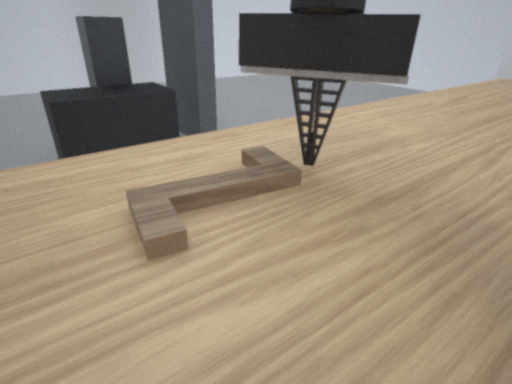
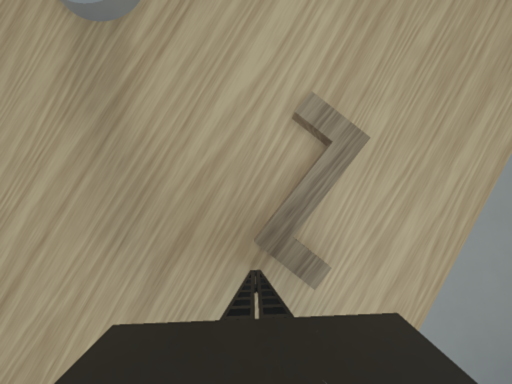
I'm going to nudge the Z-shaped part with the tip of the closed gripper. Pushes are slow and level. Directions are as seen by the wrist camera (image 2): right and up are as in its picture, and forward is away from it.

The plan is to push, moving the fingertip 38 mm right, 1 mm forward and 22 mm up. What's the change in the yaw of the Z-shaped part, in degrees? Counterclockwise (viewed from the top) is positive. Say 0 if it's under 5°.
9
